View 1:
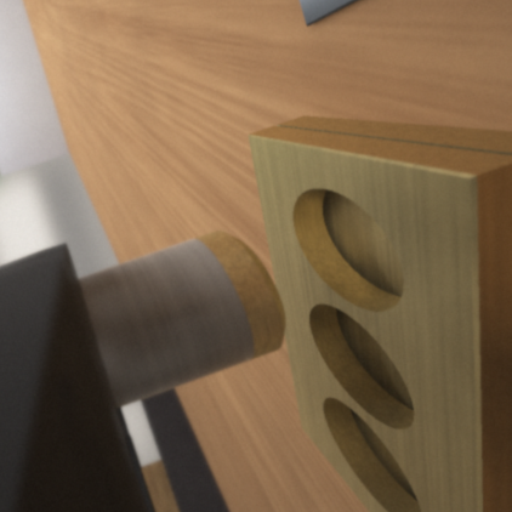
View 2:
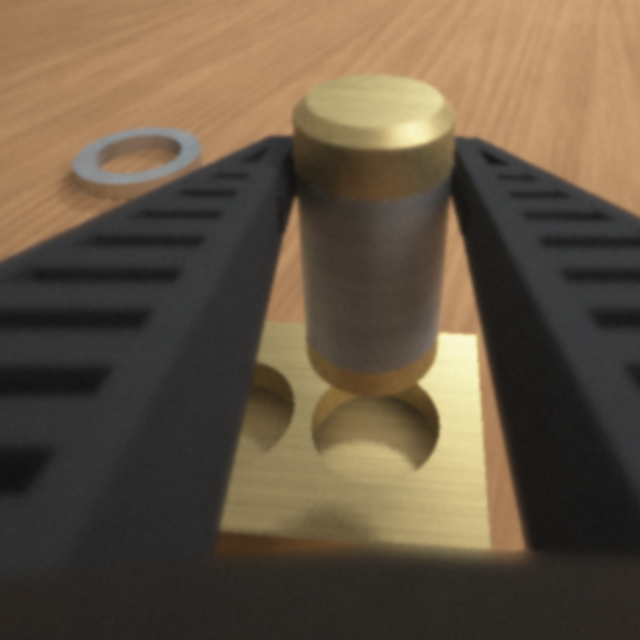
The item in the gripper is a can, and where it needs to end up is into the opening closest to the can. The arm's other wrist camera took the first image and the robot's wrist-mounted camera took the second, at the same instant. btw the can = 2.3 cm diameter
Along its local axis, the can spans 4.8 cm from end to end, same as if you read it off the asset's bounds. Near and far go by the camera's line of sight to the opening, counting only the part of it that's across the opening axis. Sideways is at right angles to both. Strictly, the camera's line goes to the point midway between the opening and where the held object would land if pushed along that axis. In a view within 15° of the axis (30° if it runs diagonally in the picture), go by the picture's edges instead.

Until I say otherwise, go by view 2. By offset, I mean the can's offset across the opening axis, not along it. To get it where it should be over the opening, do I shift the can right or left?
right

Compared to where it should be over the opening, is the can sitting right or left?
left

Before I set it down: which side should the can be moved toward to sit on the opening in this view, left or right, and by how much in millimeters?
Right, 0.8 millimeters
